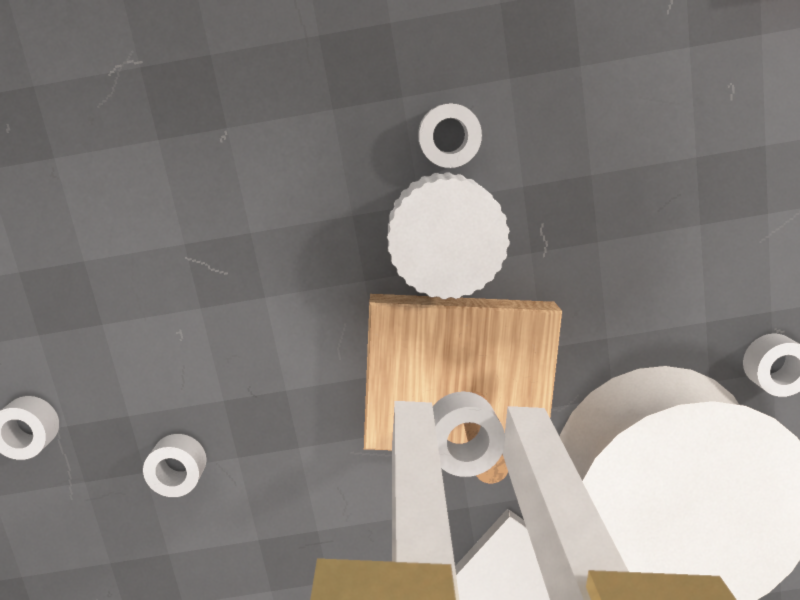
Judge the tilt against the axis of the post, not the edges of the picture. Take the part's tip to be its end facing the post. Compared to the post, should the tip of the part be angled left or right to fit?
Right.

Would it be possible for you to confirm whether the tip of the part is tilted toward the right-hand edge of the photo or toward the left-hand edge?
It is tilted toward the left-hand edge.

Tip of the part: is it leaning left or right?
Left.

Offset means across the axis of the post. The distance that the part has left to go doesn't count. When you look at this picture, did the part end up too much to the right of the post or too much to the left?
left

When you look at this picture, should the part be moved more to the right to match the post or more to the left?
right

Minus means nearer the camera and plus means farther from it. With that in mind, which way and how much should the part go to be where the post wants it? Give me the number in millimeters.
+14.1 mm

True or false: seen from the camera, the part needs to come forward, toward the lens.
False
